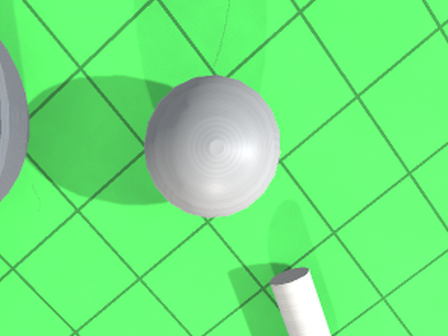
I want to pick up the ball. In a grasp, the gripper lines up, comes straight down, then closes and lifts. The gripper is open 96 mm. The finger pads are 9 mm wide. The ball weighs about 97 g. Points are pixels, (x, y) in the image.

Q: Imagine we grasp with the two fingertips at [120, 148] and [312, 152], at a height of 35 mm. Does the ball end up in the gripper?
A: Yes.
